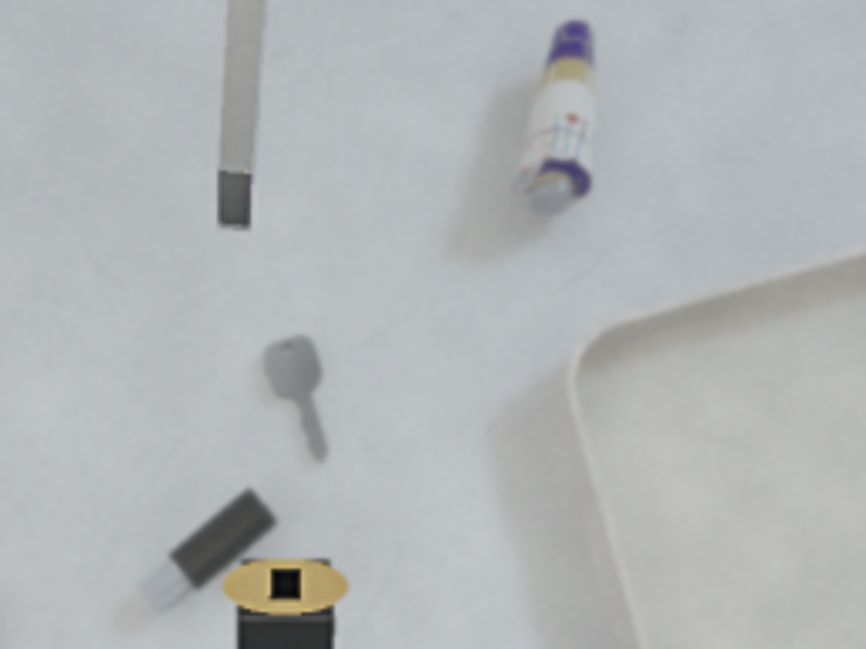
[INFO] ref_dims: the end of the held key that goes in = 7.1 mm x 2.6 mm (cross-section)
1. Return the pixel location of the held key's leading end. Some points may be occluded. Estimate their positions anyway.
[234, 227]
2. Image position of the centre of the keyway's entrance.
[285, 584]
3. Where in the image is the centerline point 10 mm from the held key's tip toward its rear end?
[243, 80]
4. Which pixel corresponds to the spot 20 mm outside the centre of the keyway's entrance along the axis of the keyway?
[285, 378]
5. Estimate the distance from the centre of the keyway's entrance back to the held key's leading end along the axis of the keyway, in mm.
31.7 mm
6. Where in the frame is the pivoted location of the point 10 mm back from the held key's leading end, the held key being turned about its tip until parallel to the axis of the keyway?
[230, 72]
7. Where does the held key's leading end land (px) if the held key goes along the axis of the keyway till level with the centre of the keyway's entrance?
[245, 587]
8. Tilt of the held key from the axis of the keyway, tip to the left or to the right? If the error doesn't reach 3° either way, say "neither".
Left
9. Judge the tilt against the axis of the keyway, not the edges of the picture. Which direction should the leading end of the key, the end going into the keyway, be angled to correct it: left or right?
right
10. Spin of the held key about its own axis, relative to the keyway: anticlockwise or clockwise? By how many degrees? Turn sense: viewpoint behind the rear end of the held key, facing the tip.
Clockwise, 1°
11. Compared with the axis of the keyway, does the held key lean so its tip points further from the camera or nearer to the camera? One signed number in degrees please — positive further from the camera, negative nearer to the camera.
-18
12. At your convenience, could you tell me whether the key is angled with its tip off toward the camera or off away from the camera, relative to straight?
Toward
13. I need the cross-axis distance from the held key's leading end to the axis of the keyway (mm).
4.2 mm
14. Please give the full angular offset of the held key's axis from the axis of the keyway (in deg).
18°
